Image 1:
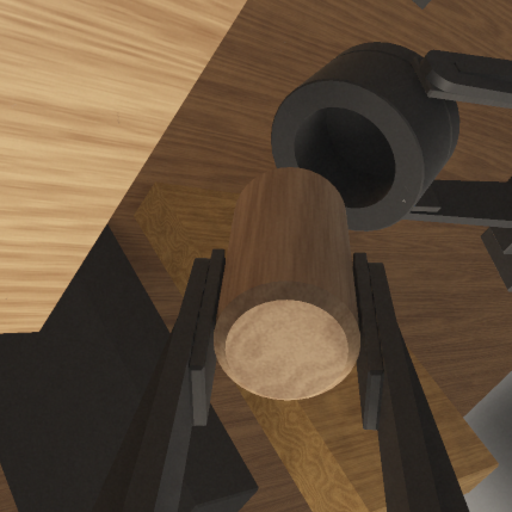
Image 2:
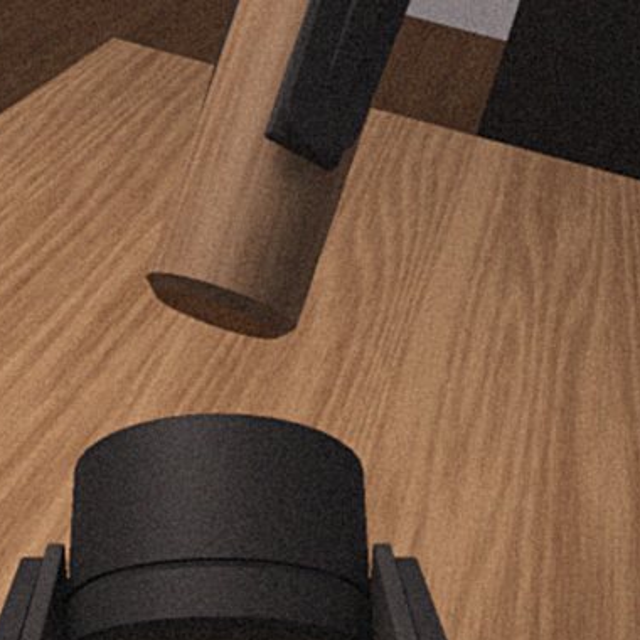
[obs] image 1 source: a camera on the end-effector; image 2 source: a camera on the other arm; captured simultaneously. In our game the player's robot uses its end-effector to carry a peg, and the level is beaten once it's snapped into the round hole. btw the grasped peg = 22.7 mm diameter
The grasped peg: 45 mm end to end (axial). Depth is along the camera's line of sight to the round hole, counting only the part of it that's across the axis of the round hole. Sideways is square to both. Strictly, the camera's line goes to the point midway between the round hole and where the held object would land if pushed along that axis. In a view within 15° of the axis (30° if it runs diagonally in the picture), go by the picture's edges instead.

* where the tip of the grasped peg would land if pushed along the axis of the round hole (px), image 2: (216, 477)

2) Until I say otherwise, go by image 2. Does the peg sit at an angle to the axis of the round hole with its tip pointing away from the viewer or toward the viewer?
away

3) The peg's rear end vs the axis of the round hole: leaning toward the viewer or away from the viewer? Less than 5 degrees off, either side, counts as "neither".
toward
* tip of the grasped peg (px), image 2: (216, 316)
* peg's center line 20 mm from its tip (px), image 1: (289, 264)
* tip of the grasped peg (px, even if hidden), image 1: (290, 214)

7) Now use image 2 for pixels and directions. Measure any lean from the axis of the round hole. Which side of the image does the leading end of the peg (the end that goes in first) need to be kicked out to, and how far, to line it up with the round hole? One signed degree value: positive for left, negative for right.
-19°

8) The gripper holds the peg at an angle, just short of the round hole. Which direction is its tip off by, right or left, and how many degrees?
Left, 19 degrees
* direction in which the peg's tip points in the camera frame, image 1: [0.01, -0.46, 0.89]
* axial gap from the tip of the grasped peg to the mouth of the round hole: 25.1 mm
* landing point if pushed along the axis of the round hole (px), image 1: (342, 160)
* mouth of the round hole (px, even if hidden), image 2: (218, 477)
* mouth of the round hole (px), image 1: (343, 159)
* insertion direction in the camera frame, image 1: [0.48, -0.49, 0.73]
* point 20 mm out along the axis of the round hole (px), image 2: (218, 347)
